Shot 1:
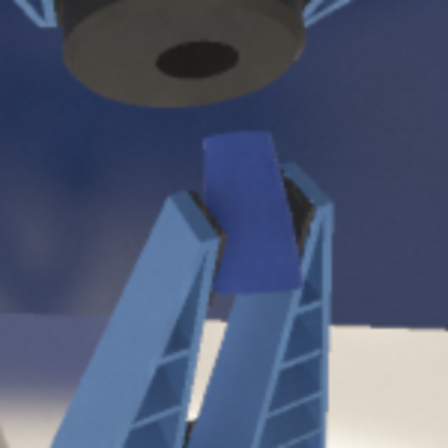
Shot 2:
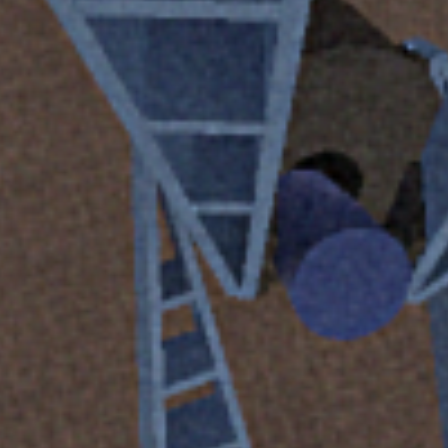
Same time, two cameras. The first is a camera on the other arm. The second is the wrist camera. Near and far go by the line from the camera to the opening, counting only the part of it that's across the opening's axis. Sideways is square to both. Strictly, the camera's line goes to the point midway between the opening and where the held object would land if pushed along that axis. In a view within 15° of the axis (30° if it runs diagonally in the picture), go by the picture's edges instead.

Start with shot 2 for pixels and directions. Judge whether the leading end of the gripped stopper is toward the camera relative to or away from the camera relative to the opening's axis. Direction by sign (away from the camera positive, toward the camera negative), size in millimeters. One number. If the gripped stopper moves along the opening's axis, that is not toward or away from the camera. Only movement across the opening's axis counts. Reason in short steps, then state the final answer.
Shot 2: tip at [298, 208], opening at [319, 192]
Shot 1: tip at [236, 136], opening at [197, 61]
Let g be the gap along the axis, d the offset away from shot 2's camera, and s the offset to the right in shot 2
s ≈ -3.8 mm
In shot 2 it looks 0.1 mm out along the axis: 0.63 g + 0.78 d + 0.02 s = 0.1
In shot 1 it looks 13.4 mm out along the axis: 0.89 g - 0.45 d + 0.08 s = 13.4
Solving: g = 11.0 mm, d = -8.7 mm
Answer: -8.7

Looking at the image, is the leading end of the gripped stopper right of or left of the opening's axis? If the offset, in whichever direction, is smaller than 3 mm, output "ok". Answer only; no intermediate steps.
left

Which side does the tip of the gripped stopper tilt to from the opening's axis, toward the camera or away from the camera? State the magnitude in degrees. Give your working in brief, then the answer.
If it were straight, the gripped stopper would be seen about 39° from end-on
It's seen about 26° from end-on
Its tail end leans 39 - 26 = 13° toward the camera, so its tip points away from the camera
Answer: away, 13°
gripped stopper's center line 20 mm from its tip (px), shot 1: [254, 260]
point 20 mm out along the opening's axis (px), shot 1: [209, 176]
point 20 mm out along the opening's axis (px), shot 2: [373, 267]
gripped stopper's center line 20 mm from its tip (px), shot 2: [341, 269]
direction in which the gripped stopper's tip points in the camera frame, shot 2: [-0.18, -0.45, 0.87]
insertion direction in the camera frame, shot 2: [-0.28, -0.60, 0.75]
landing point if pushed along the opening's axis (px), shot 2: [271, 168]
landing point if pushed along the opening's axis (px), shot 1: [228, 78]
